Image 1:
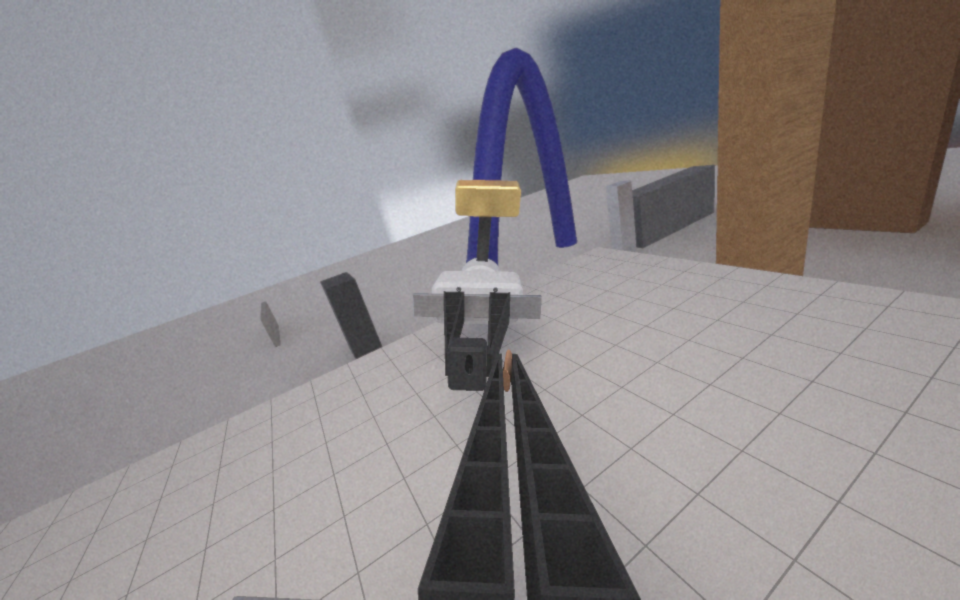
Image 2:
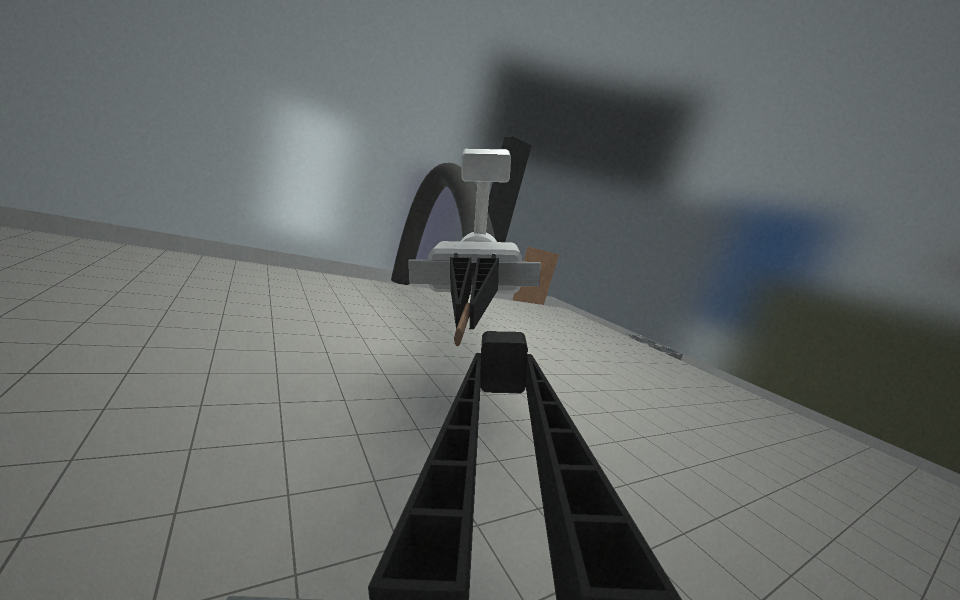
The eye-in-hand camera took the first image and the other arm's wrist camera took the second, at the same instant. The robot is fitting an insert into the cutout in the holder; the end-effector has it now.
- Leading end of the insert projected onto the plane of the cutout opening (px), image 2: (457,338)
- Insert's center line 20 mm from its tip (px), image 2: (464,320)

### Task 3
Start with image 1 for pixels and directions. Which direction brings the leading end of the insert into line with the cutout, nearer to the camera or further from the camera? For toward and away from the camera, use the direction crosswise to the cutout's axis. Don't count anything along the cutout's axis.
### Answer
Further

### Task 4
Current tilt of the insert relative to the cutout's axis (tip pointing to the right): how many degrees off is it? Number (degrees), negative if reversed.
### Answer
5
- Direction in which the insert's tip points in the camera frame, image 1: [0.13, -0.16, 0.98]
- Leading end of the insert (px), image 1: (509,359)
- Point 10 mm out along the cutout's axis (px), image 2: (500,339)
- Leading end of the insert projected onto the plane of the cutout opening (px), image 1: (509,358)
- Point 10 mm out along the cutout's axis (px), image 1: (467,373)

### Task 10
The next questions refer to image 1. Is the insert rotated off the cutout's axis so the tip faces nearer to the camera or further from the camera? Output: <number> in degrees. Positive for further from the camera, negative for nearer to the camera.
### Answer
7

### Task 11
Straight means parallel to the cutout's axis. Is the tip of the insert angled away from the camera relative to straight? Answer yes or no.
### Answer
yes
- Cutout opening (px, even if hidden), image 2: (500,347)

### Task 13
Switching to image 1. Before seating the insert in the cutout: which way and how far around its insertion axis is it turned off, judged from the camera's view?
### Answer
counterclockwise 6°
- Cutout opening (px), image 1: (469,364)
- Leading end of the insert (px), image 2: (457,337)
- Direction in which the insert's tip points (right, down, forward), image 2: [-0.13, 0.42, -0.90]
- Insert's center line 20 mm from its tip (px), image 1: (507,371)

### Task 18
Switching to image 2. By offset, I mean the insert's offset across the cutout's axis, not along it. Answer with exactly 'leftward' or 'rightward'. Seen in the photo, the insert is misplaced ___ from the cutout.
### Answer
leftward
